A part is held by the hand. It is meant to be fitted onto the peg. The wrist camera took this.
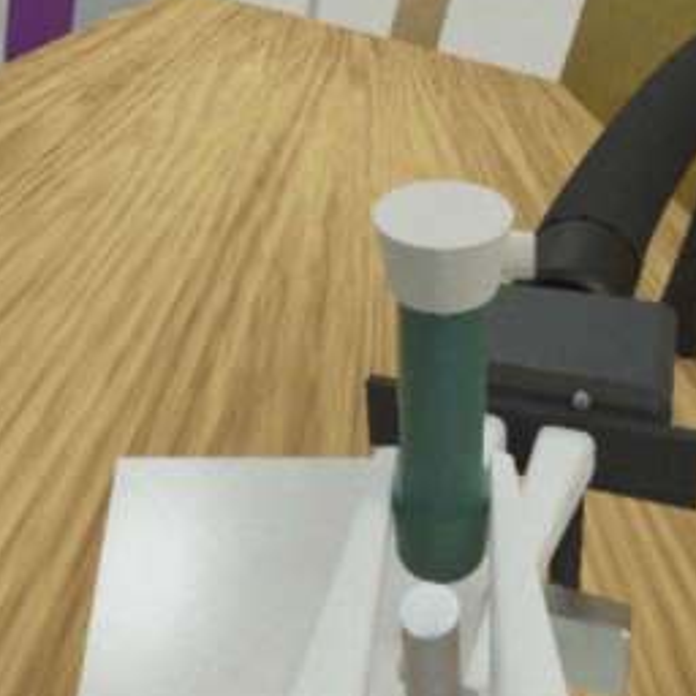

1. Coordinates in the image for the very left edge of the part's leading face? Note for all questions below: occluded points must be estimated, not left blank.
(395, 543)
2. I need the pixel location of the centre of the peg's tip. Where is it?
(429, 609)
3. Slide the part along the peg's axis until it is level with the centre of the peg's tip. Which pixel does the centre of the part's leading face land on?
(443, 598)
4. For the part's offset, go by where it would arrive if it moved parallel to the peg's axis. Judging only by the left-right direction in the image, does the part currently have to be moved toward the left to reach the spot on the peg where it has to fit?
Yes
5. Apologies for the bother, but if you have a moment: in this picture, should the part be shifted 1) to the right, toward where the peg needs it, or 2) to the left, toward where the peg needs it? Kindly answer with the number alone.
2
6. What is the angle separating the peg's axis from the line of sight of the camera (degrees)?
39°
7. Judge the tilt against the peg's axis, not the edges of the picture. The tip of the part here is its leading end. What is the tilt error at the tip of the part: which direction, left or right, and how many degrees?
Left, 2°
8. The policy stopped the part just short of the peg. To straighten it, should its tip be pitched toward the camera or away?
Its tip should be pitched toward the camera.
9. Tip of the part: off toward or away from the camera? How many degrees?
Away, 6°
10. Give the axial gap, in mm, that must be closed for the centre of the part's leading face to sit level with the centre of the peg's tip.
14.3 mm
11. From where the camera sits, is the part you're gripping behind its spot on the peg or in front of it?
Behind
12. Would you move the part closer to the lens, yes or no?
Yes
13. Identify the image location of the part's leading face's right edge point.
(486, 539)
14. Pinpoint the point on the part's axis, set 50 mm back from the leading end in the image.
(442, 324)
